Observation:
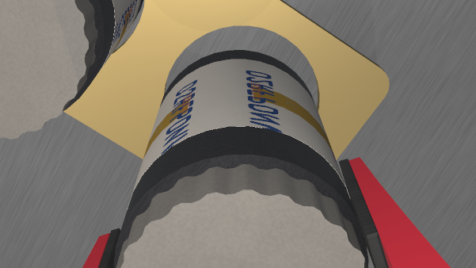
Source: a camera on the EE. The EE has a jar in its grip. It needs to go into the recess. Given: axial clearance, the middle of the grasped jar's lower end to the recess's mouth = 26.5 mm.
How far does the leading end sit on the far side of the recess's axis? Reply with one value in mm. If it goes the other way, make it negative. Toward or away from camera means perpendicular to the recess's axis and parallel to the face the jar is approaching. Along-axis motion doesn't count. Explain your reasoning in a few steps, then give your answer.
Leading end at (237, 125), recess at (241, 101)
Gap along the axis ≈ 26.5 mm
Pushed straight in, it lands at (237, 101)
Its miss has a component of 0.2 px away from the camera
Scale that way ≈ 2.3 px/mm
Offset = 0.2 / 2.3 = 0.1 mm
Final answer: 0.1

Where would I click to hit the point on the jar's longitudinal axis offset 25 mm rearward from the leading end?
(238, 153)

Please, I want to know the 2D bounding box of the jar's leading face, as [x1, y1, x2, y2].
[163, 54, 312, 193]

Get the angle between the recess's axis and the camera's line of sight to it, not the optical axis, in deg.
20
